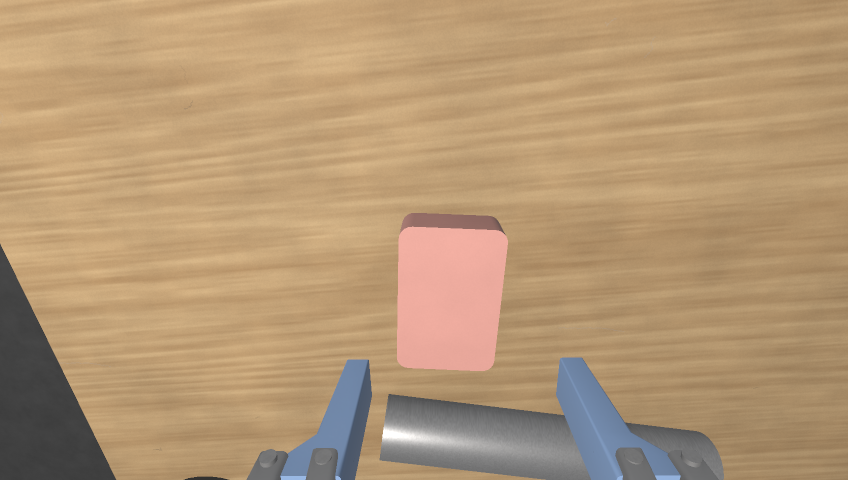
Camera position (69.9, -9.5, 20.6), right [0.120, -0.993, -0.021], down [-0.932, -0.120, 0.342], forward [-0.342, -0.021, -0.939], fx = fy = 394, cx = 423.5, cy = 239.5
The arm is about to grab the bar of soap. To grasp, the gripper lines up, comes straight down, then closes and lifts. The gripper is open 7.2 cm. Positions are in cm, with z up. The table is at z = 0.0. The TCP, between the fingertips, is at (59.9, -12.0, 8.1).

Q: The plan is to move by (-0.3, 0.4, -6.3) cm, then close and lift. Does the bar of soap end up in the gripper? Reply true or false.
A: true
